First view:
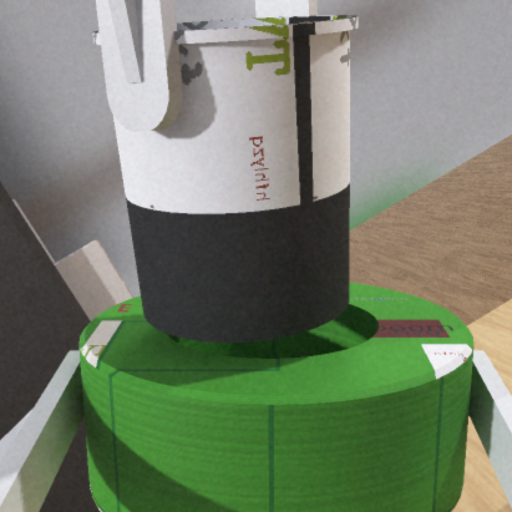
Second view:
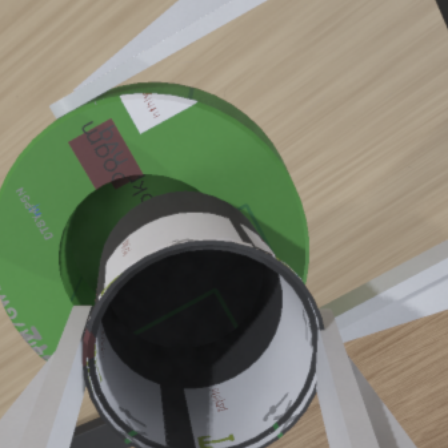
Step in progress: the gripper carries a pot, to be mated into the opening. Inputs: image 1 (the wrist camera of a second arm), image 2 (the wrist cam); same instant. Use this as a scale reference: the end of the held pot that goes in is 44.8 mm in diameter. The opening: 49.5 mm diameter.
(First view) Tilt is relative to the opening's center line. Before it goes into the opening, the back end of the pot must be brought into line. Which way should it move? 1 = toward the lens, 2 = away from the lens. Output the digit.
2
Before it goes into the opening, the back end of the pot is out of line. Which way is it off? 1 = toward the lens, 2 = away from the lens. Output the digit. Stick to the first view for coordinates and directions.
1
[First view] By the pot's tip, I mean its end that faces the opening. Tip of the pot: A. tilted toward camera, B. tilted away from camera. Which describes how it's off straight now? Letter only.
B
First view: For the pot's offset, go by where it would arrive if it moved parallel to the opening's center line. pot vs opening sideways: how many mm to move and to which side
5.5 mm, right
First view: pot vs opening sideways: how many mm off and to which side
5.5 mm, left
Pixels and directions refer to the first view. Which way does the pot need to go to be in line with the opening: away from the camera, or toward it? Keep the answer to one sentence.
It needs to go away from the camera.
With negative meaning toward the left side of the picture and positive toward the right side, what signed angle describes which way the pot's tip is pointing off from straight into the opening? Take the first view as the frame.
+3°
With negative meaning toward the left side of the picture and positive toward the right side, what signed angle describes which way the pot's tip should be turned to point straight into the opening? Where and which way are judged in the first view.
-3°
